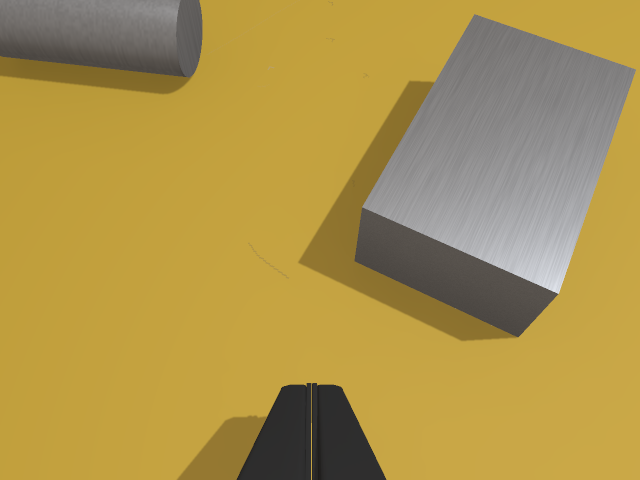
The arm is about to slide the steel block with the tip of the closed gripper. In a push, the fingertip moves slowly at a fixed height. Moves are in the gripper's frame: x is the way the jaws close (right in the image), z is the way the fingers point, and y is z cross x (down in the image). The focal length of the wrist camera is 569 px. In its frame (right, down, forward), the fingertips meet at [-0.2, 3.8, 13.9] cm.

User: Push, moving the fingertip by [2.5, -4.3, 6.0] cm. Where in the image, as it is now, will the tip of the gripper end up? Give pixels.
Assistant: [392, 155]

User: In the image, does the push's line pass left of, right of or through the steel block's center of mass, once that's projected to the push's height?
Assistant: Left of it

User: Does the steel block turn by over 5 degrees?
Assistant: Yes.
